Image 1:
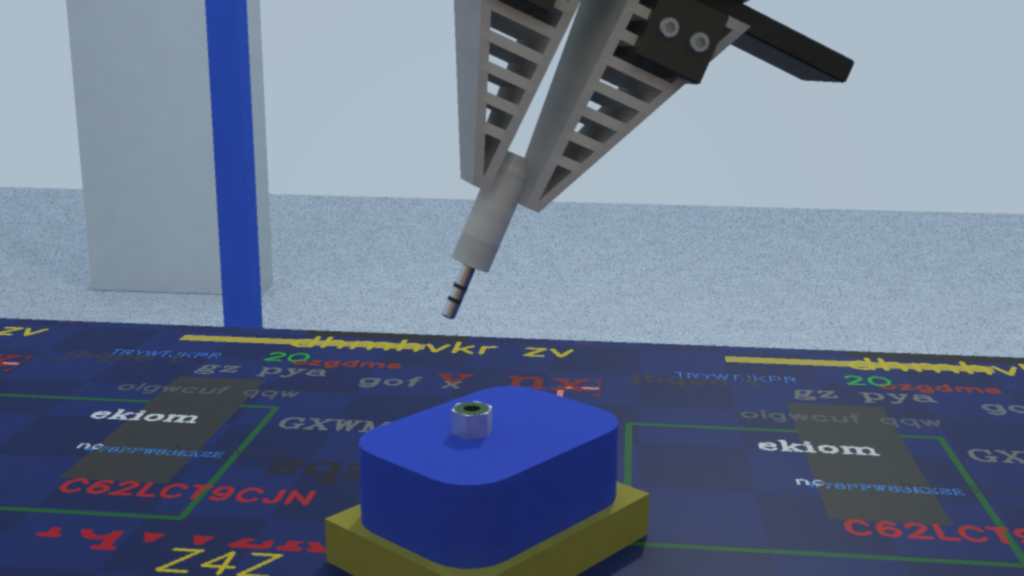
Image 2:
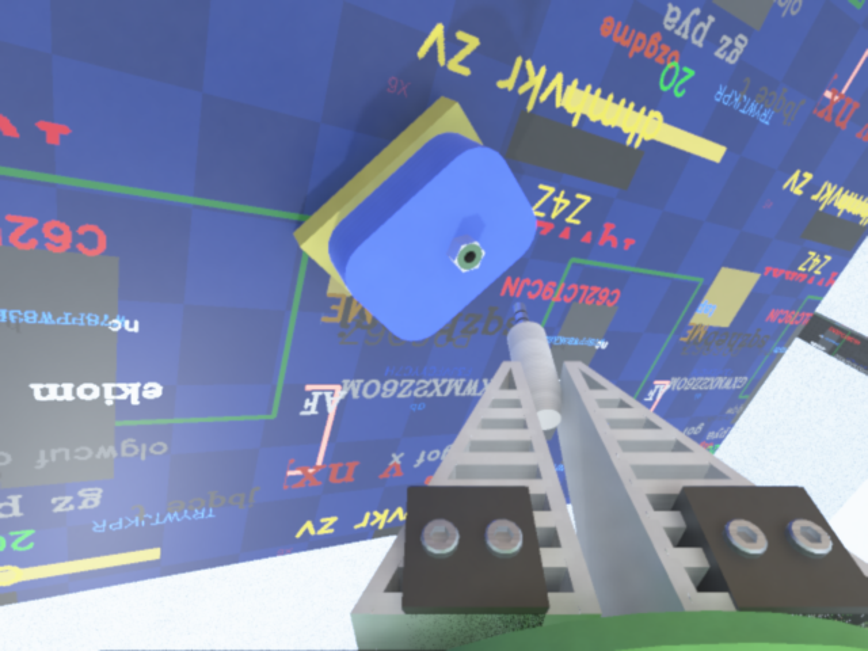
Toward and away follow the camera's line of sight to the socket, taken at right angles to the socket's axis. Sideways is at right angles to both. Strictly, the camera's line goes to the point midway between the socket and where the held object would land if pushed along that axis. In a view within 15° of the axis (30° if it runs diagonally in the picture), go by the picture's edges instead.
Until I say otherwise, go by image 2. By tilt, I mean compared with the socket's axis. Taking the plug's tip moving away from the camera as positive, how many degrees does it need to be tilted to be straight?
-15°
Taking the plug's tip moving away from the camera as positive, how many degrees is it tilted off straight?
15°
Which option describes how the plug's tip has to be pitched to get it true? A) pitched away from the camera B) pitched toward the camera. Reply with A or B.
B
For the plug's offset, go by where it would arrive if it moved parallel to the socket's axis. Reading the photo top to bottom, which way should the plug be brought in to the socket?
Toward the top
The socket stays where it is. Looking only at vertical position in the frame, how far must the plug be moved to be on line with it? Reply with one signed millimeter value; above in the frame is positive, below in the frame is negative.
+1 mm
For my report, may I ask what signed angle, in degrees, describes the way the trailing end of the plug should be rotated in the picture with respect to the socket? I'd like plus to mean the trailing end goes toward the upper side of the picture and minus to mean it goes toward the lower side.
+19°
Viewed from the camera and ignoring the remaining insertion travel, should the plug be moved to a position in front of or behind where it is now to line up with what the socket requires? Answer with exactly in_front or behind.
in_front
